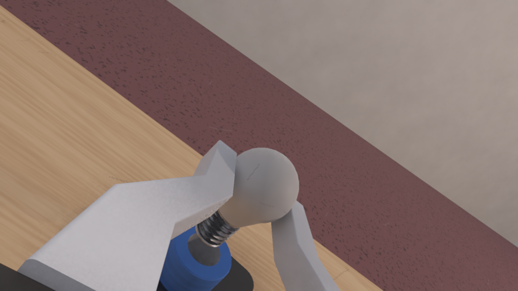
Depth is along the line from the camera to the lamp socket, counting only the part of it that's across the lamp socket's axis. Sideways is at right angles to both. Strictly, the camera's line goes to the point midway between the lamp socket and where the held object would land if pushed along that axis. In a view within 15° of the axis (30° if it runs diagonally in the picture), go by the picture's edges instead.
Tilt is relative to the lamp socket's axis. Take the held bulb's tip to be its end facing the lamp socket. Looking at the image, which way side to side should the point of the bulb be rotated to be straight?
Right
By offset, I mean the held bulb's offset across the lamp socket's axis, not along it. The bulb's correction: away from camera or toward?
Away from the camera.
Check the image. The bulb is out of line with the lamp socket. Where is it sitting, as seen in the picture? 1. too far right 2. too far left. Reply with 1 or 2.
2
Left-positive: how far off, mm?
3 mm
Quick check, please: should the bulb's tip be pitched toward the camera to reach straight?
No
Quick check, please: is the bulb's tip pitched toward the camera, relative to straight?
Yes
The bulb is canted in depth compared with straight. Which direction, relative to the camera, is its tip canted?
Toward the camera
